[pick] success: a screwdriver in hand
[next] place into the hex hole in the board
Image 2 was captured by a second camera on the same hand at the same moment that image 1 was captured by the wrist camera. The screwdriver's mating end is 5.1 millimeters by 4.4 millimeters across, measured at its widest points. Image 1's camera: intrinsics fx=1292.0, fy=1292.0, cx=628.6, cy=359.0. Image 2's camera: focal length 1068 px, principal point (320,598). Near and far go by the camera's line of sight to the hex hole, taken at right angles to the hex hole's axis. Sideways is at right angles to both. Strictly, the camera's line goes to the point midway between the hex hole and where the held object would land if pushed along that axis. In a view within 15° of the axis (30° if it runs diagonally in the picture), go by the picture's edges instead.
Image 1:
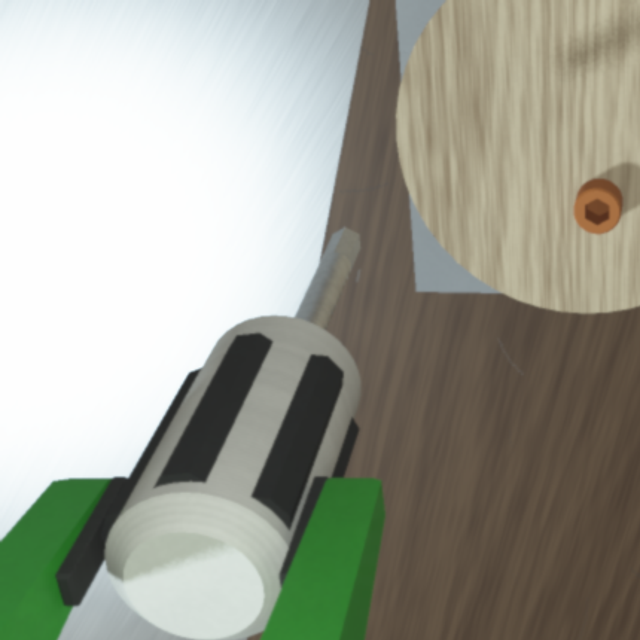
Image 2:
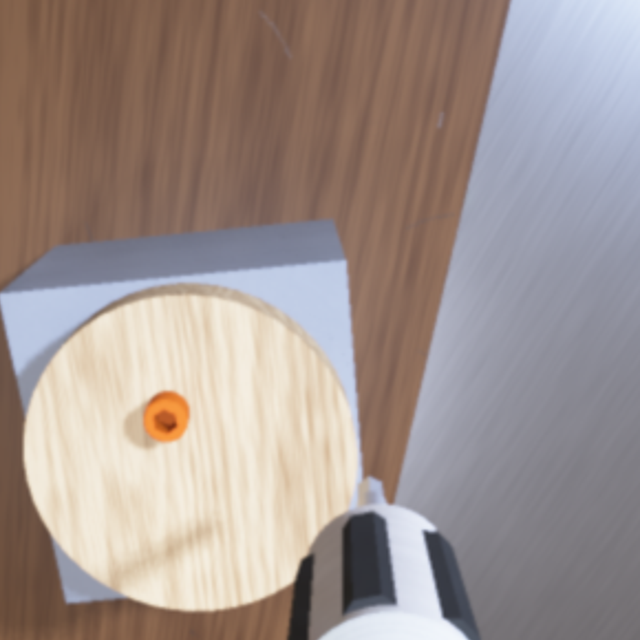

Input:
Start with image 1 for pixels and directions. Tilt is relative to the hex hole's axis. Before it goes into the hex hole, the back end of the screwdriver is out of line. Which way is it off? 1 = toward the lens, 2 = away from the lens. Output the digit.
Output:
2
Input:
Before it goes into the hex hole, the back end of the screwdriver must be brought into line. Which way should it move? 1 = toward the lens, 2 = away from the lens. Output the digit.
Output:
1
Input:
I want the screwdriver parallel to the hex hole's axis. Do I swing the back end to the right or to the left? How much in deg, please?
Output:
5 deg left
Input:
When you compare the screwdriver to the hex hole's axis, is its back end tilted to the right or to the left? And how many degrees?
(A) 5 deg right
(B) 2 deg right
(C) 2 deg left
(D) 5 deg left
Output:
A
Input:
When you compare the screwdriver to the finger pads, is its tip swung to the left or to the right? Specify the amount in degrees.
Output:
0 deg
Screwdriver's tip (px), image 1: (347,240)
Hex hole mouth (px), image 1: (597,212)
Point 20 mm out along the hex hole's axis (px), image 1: (590,246)
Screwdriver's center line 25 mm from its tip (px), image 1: (316,309)
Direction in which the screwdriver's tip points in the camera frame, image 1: [0.00, -0.51, 0.86]
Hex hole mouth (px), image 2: (165,421)
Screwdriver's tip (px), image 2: (369,489)
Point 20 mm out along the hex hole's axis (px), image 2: (155,453)
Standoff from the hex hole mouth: 35.1 mm
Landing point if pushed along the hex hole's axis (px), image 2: (357,429)
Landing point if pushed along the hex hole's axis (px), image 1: (390,180)
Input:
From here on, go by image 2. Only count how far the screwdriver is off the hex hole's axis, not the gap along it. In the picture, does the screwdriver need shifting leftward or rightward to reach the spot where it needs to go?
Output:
It needs shifting leftward.
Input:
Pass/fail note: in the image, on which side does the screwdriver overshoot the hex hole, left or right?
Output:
Right
